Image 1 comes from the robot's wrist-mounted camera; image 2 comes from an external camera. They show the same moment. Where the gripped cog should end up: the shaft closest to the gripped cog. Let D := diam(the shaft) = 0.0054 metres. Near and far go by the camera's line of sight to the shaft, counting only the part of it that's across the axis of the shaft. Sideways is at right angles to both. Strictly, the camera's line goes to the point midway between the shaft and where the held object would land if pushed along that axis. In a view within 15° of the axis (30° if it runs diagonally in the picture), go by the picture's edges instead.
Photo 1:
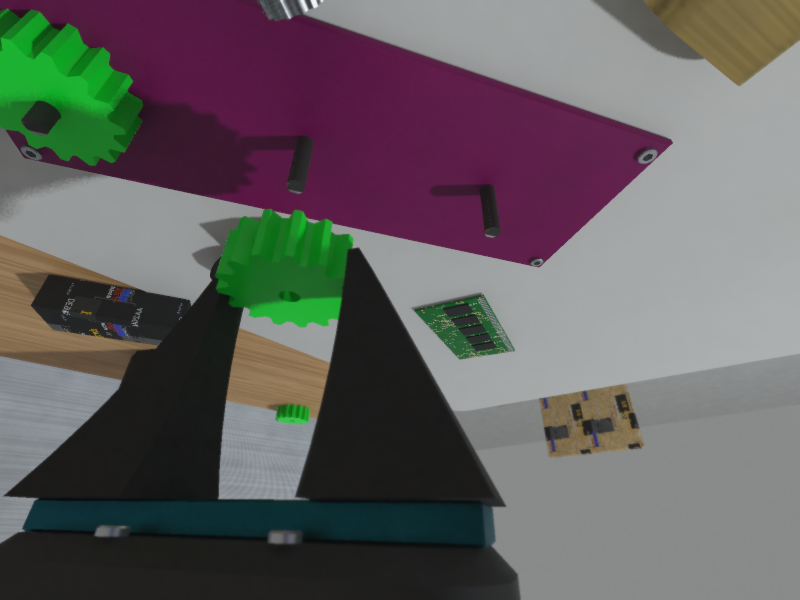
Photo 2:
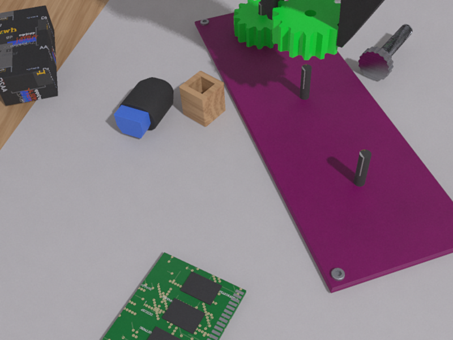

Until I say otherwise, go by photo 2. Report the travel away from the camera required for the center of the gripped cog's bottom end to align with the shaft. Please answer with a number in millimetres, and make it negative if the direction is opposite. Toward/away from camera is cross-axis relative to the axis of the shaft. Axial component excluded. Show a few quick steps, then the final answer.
Photo 2: leading end at [308, 37], shaft at [306, 67]
Photo 1: leading end at [297, 255], shaft at [295, 186]
Let g be the gap along the axis, d the offset away from photo 2's camera, and s the offset to the right in photo 2
s ≈ -0.3 mm
In photo 2 it looks 14.6 mm out along the axis: 0.78 g + 0.62 d = 14.6
In photo 1 it looks 4.5 mm across the axis (right is positive): -0.93 d + 0.36 s = 4.5
Solving: g = 22.7 mm, d = -5.0 mm
So: 5.0
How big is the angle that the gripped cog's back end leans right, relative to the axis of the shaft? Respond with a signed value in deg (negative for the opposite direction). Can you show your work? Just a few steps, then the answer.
Leading end at [308, 37]
10 mm back along its center line: [309, 19]
If it were straight, that would be at [309, 19]
The difference has a component of 0.0 px left
At about 2.12 px/mm, that's 0.0 / 2.12 = 0.0 mm
Its back end leans asin(0.0 / 10) = 0° that way
So: 0
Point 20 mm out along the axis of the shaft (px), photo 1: [283, 239]
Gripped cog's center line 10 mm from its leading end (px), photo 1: [291, 285]
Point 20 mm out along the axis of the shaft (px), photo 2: [309, 35]
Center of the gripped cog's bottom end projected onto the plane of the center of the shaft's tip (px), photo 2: [305, 73]
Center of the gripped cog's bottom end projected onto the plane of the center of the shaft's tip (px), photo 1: [309, 196]
